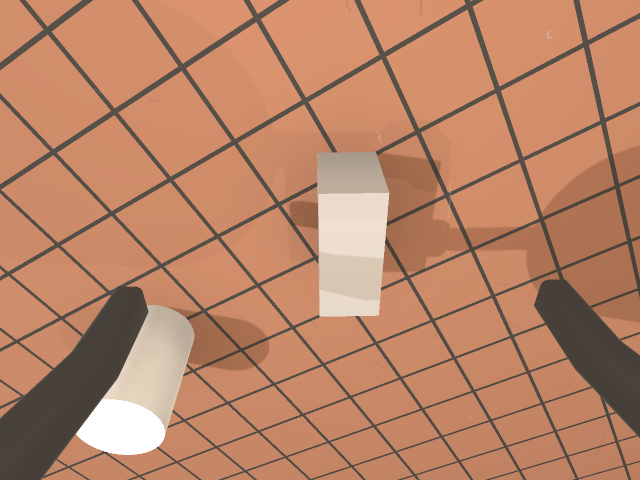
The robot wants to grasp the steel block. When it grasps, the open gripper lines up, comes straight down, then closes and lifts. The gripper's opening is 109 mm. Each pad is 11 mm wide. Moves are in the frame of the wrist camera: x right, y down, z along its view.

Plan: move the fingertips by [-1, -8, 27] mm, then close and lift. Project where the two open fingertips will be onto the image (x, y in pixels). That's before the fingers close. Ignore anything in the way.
[175, 266] and [496, 261]

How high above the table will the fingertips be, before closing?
36 mm

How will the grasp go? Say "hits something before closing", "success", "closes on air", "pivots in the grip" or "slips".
closes on air

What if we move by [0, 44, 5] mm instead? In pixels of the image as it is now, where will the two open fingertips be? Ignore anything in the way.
[152, 450] and [528, 442]

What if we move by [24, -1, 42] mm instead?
[255, 283] and [546, 278]
